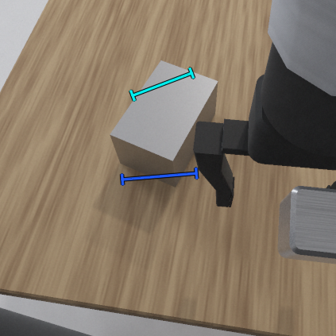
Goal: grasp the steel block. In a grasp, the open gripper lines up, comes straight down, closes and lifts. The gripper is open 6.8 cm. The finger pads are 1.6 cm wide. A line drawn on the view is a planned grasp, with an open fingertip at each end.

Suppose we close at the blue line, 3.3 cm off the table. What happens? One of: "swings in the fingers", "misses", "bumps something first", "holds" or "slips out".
slips out
